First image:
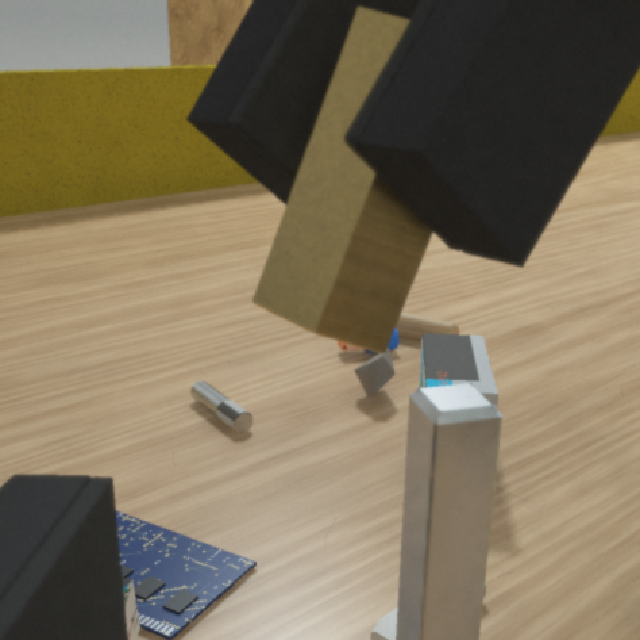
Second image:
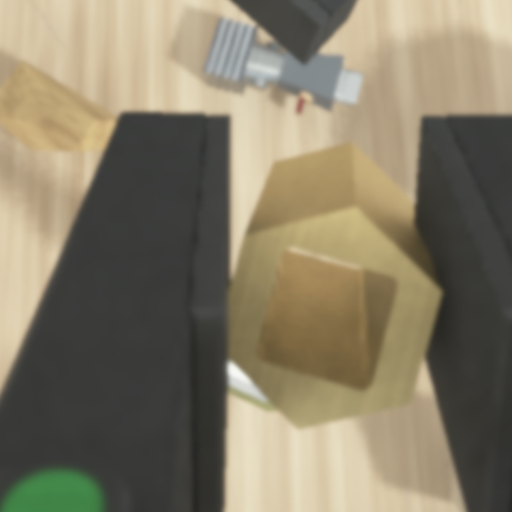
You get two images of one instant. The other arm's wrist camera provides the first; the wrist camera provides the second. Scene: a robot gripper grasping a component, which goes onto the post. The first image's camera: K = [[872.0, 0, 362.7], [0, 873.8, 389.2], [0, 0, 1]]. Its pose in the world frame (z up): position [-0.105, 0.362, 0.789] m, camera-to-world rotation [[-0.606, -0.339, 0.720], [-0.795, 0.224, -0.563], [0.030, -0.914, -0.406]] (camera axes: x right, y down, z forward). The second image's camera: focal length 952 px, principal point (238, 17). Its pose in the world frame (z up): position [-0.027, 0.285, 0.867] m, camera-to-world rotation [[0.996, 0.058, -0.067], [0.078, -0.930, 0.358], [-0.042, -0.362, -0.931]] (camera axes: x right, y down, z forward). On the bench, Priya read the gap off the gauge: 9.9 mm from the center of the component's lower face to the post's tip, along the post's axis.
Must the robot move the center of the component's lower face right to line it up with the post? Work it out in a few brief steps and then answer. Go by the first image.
Bottom at (321, 324), post at (455, 396)
Gap along the axis ≈ 9.9 mm
Pushed straight on, it lands at (320, 398)
Its miss has a component of 135.1 px left
Scale that way ≈ 7.81 px/mm
Offset = 135.1 / 7.81 = 17.3 mm
Answer: yes

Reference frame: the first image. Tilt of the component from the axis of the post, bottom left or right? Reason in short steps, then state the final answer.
Bottom at (321, 324)
10 mm back along its center line: (350, 247)
If it were straight, that would be at (321, 244)
The difference has a component of 27.2 px right
At about 8.39 px/mm, that's 27.2 / 8.39 = 3.2 mm
Its rear end leans asin(3.2 / 10) = 19° that way, so its bottom points left
Answer: left

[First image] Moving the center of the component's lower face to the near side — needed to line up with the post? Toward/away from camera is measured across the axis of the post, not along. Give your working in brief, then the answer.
Bottom at (321, 324), post at (455, 396)
Gap along the axis ≈ 9.9 mm
Pushed straight on, it lands at (320, 398)
Its miss has a component of 8.1 px to the near side
Scale that way ≈ 3.23 px/mm
Offset = 8.1 / 3.23 = 2.5 mm
Answer: no

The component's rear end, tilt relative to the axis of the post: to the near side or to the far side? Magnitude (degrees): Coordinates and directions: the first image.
far side, 13°

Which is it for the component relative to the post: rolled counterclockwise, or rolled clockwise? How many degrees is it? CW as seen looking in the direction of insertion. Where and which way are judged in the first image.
counterclockwise, 8°
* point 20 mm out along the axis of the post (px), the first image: (467, 244)
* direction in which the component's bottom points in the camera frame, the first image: [-0.36, 0.91, 0.18]
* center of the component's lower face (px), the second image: (331, 219)
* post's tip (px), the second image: (247, 348)
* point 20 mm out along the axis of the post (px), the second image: (241, 341)
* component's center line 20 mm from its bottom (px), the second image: (329, 267)
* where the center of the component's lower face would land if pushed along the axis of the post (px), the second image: (327, 231)

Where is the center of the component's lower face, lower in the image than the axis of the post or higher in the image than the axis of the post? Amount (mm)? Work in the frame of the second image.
higher, 14.1 mm
